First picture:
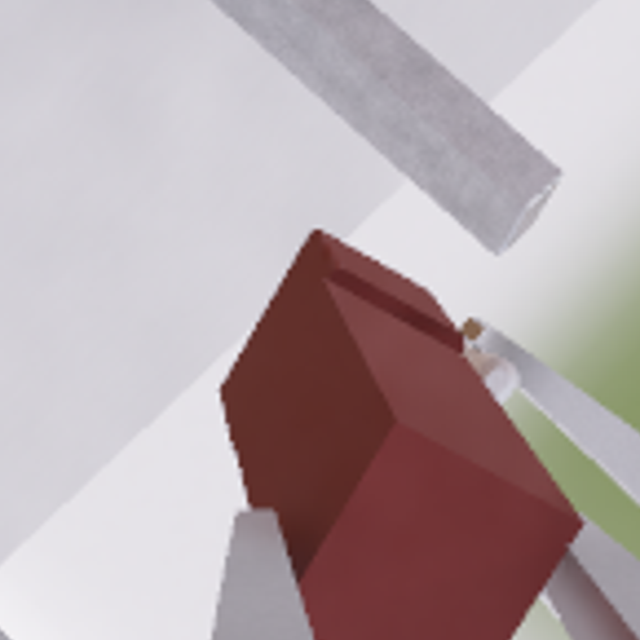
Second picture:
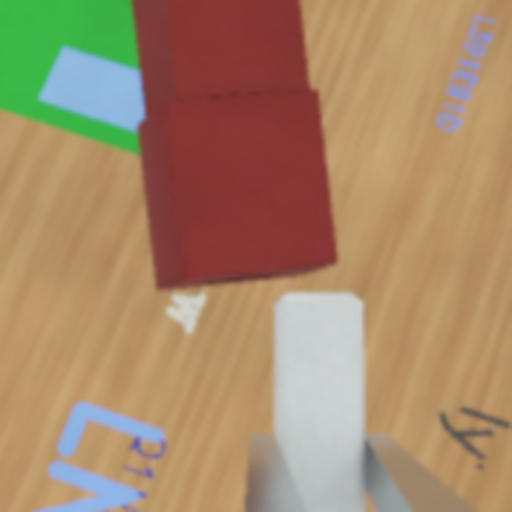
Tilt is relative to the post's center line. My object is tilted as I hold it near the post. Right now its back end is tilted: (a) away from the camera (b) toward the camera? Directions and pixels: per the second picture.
b
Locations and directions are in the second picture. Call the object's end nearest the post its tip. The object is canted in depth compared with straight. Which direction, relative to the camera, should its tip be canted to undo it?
Toward the camera
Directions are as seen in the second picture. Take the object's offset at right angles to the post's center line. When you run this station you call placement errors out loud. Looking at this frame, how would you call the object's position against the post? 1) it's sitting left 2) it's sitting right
1
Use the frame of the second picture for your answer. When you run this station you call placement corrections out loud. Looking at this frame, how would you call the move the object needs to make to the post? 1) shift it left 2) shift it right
2
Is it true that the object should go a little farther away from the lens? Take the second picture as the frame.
No
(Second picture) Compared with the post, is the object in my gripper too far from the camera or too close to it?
It's too far from the camera.
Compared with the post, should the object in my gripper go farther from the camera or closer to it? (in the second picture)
It should go closer to the camera.
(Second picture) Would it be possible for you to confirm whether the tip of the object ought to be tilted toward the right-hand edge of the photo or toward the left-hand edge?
It ought to be tilted toward the left-hand edge.
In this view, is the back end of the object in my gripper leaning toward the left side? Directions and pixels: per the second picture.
Yes
